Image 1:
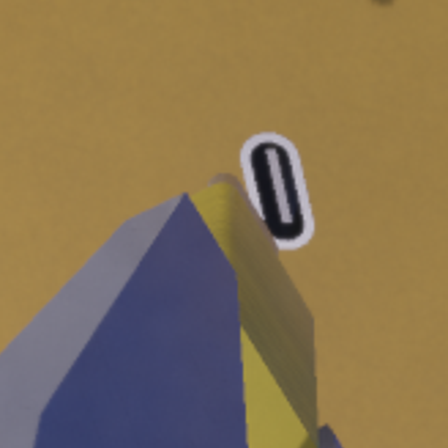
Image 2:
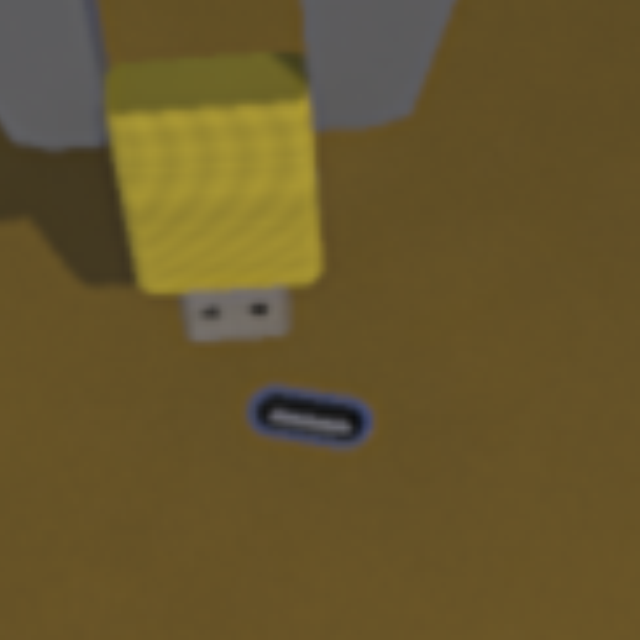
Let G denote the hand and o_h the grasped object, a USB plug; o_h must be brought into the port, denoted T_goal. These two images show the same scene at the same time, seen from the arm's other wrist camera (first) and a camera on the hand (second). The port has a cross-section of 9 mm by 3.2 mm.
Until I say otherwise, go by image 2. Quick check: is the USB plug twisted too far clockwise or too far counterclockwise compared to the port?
counterclockwise

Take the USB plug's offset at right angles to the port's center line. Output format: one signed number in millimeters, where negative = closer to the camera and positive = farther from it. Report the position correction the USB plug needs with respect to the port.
-2.4

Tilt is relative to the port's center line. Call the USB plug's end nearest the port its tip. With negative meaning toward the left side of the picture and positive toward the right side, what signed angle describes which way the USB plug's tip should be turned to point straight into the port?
+5°

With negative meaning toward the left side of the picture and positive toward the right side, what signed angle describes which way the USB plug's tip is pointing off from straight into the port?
-5°

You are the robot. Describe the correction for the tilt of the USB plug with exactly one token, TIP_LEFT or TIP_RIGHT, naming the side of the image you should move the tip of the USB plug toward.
TIP_RIGHT

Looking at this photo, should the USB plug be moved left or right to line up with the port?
It should be moved right.

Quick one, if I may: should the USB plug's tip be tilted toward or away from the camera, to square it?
Away
